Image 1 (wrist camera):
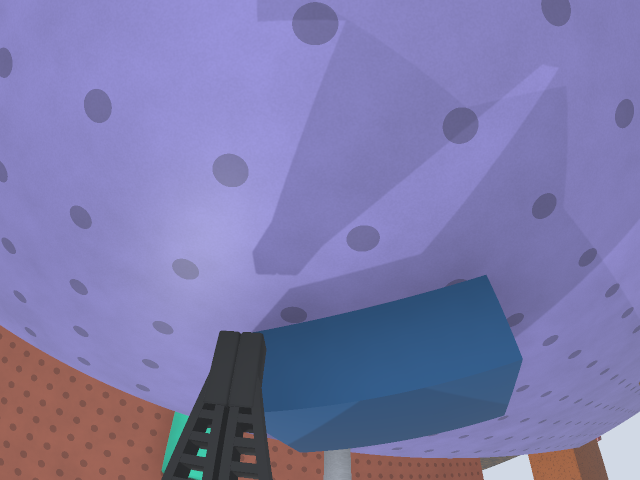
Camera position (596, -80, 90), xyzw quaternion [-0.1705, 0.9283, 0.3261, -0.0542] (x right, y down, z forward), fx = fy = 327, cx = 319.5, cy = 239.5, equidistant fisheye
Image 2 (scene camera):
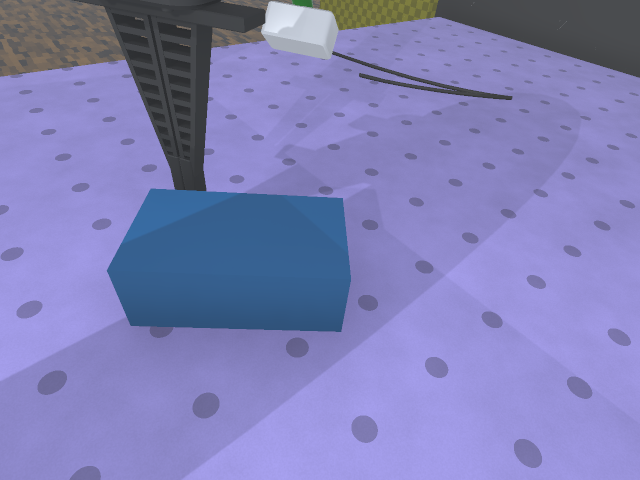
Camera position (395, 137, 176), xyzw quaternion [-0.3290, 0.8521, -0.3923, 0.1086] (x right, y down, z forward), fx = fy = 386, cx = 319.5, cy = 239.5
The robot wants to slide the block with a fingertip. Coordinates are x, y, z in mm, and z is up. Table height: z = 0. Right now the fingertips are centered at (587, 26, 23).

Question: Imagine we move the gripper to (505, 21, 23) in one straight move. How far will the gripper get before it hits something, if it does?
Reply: About 27 mm
